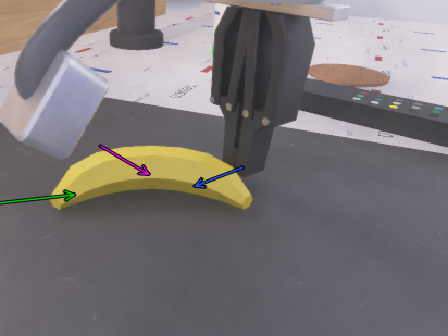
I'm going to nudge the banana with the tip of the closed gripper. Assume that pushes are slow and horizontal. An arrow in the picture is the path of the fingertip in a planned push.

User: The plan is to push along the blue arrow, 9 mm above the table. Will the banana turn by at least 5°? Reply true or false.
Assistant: true
